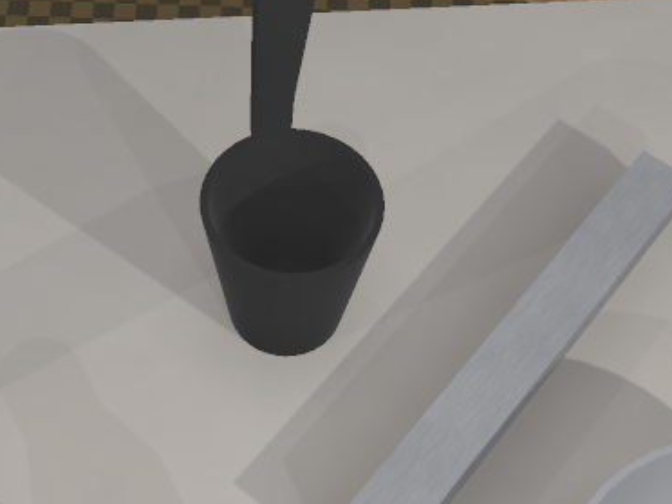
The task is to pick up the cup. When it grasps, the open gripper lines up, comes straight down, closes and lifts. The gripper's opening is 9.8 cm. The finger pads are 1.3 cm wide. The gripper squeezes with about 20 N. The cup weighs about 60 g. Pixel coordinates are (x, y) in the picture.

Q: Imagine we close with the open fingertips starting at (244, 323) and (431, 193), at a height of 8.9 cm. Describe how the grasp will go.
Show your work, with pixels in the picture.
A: Way in: clear.
Between the pads: nothing. They close 0.3 cm short of it.
Answer: The fingers miss it, and close on air.
